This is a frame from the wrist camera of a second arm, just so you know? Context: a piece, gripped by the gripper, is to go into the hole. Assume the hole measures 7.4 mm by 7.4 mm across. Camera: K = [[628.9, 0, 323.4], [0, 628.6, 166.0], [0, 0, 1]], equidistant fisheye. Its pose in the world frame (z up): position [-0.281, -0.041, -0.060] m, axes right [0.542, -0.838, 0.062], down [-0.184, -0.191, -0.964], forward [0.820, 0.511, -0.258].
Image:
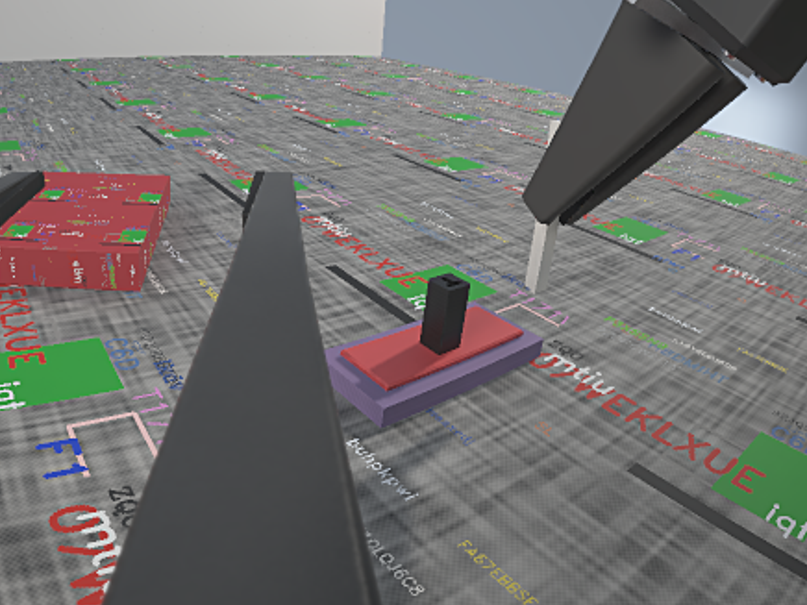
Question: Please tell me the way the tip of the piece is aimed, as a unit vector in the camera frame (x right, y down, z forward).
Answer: [-0.06, 0.96, 0.26]
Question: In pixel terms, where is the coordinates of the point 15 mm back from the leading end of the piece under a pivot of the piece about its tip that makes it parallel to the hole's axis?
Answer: [540, 252]
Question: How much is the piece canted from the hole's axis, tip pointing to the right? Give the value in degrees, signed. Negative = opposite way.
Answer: 0
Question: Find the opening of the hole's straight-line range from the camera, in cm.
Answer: 23.9 cm
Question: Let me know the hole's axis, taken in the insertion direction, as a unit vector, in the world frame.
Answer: [0.00, 0.00, -1.00]
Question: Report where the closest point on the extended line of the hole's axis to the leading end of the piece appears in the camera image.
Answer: [449, 281]
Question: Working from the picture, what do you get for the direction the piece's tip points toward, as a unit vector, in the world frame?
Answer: [0.00, 0.00, -1.00]
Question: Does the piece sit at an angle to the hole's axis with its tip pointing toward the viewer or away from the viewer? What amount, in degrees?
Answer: 0°
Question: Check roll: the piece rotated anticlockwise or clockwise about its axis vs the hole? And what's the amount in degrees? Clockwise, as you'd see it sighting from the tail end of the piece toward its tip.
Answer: Hard to tell from this view: probably between 27° clockwise and 20° anticlockwise. I'd look again from closer, or from another side.
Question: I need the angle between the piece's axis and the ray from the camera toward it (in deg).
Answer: 66
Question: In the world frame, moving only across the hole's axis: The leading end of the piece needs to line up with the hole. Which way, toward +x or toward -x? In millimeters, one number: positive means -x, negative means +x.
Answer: 13.5
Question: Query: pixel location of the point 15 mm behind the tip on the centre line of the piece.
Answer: [540, 252]
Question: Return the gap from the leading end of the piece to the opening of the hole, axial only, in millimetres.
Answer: 0.2
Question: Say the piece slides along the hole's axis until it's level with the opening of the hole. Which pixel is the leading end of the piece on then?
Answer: [533, 288]
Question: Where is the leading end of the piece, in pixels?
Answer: [533, 288]
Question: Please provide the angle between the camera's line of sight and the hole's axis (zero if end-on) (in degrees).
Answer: 66
